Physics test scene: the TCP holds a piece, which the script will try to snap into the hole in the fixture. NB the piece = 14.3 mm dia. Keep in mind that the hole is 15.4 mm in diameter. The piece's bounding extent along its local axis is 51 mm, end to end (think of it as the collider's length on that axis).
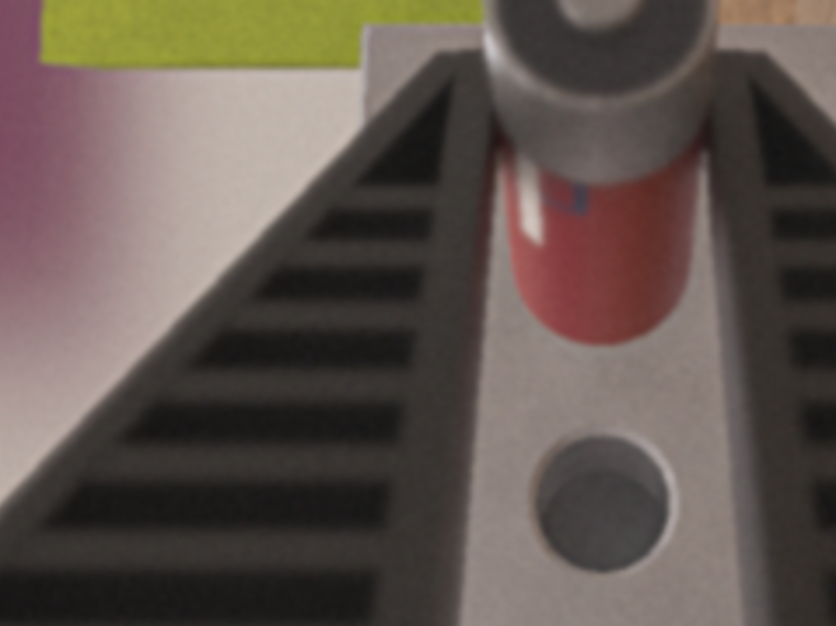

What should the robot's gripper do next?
It's lined up and straight, so guide it straight in.
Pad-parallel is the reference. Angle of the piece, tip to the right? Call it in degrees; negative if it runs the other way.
0.0
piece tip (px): (601, 258)
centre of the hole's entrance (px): (602, 501)
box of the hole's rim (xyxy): [535, 433, 669, 570]
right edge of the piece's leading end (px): (691, 258)
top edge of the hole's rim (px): (602, 432)
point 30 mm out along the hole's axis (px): (603, 436)
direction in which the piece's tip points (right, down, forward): [0.00, 0.50, 0.86]
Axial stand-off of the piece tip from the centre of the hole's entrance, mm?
Can't tell exactly when looking along the axis: roughly 72 to 100 mm. A side view would settle it.
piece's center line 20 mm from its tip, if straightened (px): (601, 171)
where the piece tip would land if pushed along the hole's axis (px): (601, 501)
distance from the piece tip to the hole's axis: 0.1 mm
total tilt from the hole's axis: 0.0°
